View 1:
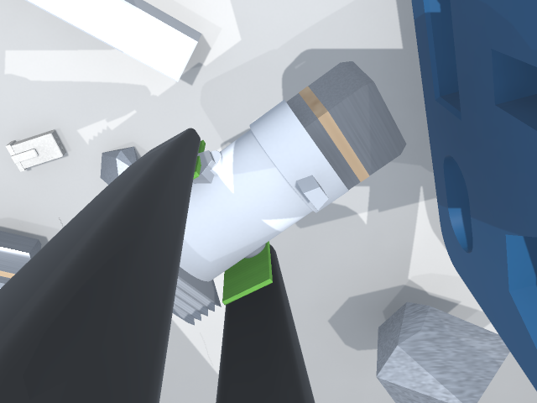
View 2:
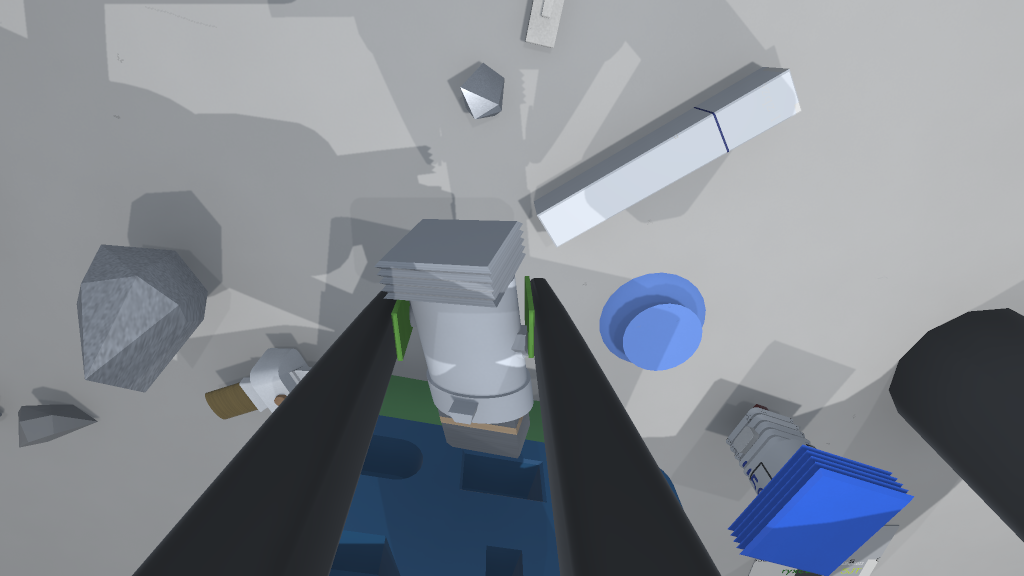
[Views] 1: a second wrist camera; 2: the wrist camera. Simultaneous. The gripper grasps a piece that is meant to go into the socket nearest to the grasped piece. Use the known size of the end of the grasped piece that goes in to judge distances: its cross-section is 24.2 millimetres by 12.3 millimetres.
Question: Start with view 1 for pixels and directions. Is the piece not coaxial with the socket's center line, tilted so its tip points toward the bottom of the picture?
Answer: No
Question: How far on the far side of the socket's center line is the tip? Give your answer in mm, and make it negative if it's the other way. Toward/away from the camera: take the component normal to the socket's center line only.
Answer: 1.8
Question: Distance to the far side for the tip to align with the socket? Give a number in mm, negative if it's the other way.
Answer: -1.8
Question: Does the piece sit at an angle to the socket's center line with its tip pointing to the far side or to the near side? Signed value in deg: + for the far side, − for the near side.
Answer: -1
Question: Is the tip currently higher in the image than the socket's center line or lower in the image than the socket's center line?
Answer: Lower
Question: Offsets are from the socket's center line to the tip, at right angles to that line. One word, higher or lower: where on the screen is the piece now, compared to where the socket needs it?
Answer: lower
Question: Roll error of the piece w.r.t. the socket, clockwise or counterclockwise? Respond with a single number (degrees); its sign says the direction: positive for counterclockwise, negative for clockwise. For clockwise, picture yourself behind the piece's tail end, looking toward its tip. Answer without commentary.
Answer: -18
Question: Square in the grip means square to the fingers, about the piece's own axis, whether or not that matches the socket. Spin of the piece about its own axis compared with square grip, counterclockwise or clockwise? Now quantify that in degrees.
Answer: Clockwise, 18 degrees
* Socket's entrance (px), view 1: (441, 50)
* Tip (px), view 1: (380, 103)
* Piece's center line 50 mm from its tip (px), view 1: (214, 220)
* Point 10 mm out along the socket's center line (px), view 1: (398, 62)
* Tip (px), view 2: (489, 438)
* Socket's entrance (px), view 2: (503, 474)
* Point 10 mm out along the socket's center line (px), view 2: (510, 453)
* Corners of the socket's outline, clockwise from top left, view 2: (465, 451), (540, 463), (543, 499), (462, 487)
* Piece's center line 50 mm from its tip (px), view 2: (465, 312)
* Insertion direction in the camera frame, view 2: [-0.24, 0.87, 0.43]
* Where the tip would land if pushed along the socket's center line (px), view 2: (479, 472)
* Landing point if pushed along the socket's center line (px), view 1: (446, 85)
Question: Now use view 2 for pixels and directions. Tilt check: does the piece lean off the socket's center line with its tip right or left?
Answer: Right
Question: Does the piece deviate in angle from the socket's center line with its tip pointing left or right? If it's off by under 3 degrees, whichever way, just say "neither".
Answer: Right
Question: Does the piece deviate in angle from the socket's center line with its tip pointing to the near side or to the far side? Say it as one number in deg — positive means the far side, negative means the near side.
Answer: 10
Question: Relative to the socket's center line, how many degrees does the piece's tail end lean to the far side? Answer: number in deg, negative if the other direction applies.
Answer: -10
